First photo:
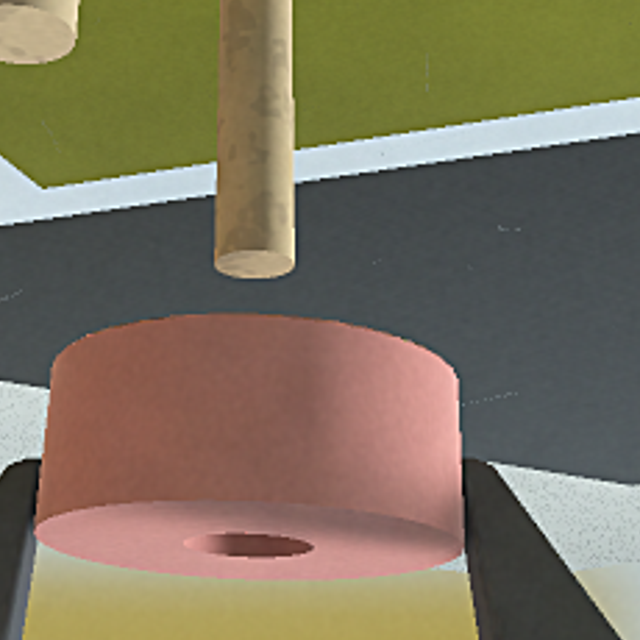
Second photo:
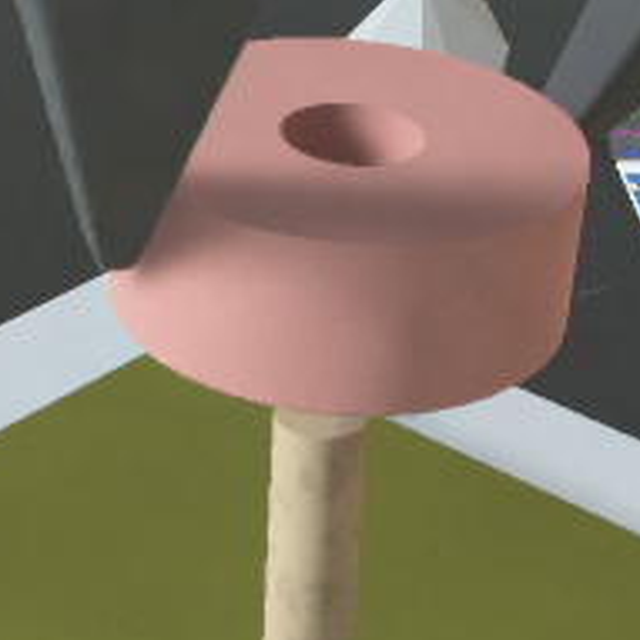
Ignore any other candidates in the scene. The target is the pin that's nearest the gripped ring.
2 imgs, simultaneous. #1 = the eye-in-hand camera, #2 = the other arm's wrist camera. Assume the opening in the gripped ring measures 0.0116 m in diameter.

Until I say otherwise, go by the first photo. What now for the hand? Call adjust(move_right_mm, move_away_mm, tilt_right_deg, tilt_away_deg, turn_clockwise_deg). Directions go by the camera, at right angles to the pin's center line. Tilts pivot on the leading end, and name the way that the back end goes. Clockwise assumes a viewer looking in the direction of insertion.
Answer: adjust(0.0, 1.5, 2, 1, 0)
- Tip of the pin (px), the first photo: [254, 264]
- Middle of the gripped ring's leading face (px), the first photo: [254, 380]
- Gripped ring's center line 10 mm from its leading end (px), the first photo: [250, 488]
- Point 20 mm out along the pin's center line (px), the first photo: [253, 467]
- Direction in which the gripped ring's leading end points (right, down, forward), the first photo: [0.03, -0.88, 0.48]
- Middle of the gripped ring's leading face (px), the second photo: [336, 297]
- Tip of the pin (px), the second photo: [320, 413]
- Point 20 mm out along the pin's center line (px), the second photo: [331, 206]
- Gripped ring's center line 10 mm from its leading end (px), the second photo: [346, 190]
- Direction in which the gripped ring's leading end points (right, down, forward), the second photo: [-0.07, 0.87, 0.48]
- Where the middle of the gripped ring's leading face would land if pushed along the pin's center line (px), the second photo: [329, 422]
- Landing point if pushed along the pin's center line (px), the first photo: [254, 259]
